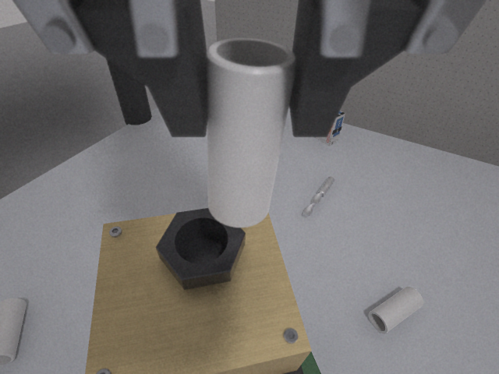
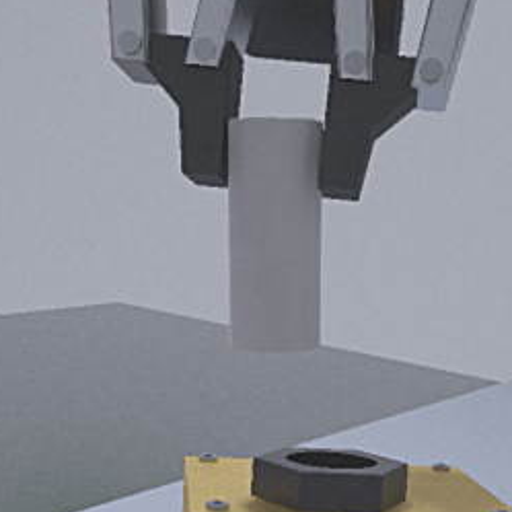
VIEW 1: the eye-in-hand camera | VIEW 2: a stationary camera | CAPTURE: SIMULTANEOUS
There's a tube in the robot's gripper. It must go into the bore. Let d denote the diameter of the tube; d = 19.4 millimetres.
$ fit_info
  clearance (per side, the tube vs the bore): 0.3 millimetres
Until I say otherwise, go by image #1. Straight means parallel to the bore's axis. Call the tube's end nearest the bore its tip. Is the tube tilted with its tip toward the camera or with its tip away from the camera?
It's tilted 5° with its tip toward the camera.

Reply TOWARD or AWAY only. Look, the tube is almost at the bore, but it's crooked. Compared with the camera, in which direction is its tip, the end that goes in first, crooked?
TOWARD
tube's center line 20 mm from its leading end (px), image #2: (275, 250)
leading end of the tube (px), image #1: (238, 203)

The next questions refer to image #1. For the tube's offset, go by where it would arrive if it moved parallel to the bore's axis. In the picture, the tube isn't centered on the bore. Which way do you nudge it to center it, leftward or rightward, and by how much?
Leftward, 13.6 mm

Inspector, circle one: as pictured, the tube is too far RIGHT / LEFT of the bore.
Right
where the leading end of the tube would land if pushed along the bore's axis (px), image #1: (238, 242)
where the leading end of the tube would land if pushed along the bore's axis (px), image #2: (268, 454)
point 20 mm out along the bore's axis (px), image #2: (337, 367)
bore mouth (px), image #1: (201, 239)
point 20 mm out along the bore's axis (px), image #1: (196, 207)
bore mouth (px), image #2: (331, 459)
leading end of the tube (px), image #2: (275, 344)
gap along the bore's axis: 23.8 mm

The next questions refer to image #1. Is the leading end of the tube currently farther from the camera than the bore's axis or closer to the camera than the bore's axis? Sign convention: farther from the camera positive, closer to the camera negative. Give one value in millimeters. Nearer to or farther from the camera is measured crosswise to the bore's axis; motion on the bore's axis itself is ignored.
-2.8

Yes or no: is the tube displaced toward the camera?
Yes
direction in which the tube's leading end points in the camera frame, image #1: [-0.09, 0.73, 0.68]

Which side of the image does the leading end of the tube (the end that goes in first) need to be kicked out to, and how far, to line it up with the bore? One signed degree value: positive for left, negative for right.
-3°

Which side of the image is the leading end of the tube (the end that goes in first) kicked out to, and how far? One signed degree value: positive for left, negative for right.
3°

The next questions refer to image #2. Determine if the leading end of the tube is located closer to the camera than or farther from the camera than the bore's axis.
farther

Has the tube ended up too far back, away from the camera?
Yes

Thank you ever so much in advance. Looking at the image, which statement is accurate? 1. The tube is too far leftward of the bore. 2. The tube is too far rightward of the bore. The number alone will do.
1

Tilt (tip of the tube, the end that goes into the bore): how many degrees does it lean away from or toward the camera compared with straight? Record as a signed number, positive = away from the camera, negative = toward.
5°

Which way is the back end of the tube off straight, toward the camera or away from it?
Toward the camera, by 5°.
